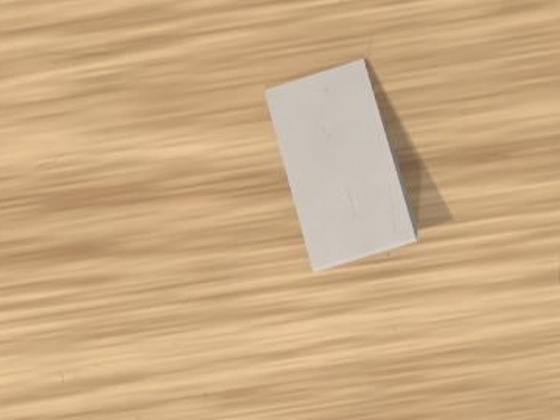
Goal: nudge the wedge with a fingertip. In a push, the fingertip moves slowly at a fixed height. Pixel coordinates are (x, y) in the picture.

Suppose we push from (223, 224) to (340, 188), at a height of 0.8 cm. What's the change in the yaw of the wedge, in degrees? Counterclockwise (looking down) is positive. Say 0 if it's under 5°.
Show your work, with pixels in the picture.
In the picture, it goes mostly right.
The center of mass is at (348, 185).
The push's line passes through the center of mass.
Pushing right, through the center of mass, slides it with almost no turn.
Answer: 0
